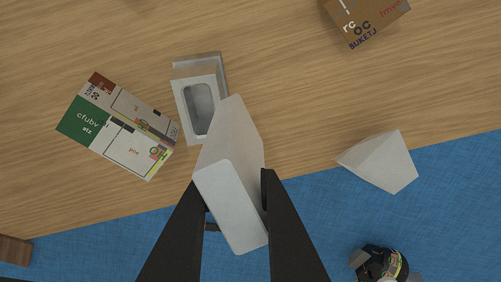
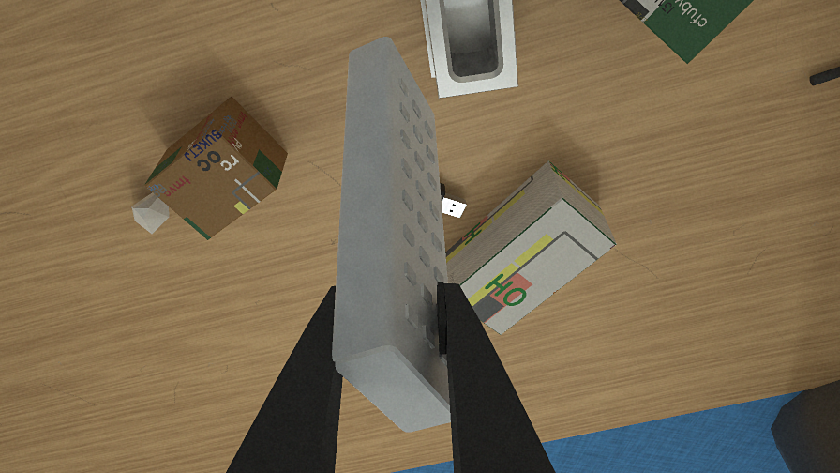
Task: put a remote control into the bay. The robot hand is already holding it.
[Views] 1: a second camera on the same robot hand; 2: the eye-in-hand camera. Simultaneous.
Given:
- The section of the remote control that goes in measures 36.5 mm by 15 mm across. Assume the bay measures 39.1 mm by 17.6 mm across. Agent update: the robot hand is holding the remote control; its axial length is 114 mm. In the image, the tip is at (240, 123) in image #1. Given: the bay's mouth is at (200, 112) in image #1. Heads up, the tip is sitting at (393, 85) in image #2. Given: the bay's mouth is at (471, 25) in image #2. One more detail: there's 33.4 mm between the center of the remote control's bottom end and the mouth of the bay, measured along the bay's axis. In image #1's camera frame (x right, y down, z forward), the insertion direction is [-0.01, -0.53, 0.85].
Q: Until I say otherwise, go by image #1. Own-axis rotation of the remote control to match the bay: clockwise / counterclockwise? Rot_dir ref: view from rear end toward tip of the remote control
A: clockwise
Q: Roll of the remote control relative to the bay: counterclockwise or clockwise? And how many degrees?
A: 16.9 deg counterclockwise
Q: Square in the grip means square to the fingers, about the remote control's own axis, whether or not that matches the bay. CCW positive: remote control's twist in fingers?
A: +24.7°
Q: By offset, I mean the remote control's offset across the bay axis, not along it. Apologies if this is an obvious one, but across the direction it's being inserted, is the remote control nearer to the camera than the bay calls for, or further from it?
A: nearer
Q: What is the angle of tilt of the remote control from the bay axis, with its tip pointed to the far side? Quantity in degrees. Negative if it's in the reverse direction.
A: 13.9
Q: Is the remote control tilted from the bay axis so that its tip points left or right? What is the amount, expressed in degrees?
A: 2.8 deg right
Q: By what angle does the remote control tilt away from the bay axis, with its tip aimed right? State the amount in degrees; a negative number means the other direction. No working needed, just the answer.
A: 2.8
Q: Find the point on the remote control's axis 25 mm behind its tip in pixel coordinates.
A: (239, 135)
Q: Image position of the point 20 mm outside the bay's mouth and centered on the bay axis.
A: (198, 126)
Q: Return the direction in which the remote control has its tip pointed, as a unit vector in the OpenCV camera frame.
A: [0.00, -0.31, 0.95]
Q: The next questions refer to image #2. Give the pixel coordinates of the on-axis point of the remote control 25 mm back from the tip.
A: (394, 134)
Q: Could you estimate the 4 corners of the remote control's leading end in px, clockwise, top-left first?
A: (349, 52), (387, 35), (433, 116), (398, 129)
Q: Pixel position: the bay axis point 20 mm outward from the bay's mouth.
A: (476, 43)
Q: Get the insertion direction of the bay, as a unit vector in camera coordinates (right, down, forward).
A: [-0.02, -0.56, 0.83]
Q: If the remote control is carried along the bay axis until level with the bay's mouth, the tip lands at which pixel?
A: (394, 51)
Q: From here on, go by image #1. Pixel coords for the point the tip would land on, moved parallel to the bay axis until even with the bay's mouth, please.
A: (240, 99)
